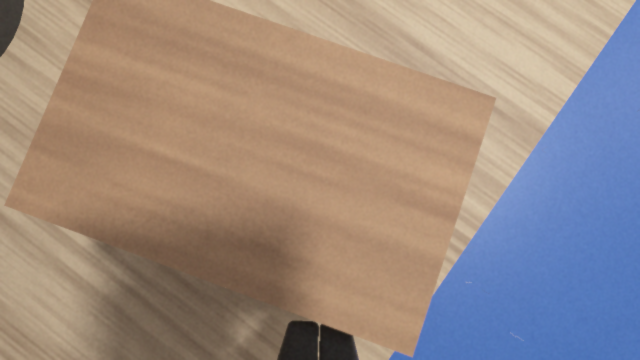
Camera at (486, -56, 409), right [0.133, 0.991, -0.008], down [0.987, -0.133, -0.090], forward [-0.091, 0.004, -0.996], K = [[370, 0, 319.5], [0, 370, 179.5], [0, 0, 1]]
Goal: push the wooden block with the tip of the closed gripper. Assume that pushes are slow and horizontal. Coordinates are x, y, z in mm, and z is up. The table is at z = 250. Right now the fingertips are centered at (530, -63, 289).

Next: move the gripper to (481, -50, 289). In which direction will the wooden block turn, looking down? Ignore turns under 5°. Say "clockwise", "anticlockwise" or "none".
anticlockwise
